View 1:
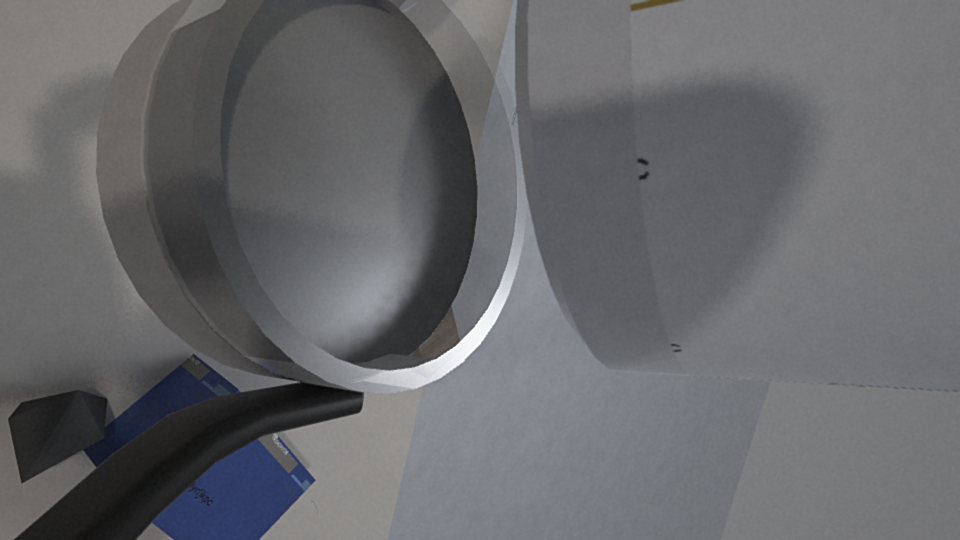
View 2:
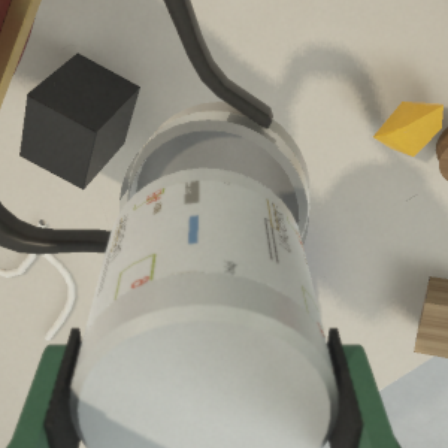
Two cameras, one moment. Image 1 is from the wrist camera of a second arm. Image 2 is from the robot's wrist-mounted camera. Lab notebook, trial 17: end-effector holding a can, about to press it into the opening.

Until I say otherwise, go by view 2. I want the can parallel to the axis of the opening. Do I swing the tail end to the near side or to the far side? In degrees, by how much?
near side, 1 degree

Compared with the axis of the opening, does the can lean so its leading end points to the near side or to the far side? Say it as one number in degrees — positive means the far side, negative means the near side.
-1

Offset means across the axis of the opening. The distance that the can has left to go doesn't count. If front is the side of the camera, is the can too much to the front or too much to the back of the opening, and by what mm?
Too much to the front, 1.5 mm.

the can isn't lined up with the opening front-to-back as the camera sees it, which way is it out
forward, toward the camera

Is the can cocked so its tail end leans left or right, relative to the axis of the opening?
right

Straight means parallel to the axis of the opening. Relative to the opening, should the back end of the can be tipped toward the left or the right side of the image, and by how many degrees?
Toward the left side, 10 degrees
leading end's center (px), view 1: x=607, y=129
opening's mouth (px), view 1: x=405, y=171
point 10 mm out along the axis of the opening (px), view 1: x=459, y=163
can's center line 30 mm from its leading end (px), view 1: x=924, y=91
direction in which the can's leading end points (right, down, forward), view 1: [-0.88, 0.01, 0.47]
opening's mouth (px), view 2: x=212, y=218
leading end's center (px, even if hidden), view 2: x=205, y=257
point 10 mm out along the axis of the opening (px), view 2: x=207, y=230
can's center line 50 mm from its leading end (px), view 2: x=204, y=372
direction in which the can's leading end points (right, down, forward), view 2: [0.00, -0.62, 0.79]
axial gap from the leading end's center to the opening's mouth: 30.4 mm
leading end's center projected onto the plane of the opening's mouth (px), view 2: x=220, y=216
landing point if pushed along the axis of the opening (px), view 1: x=414, y=159
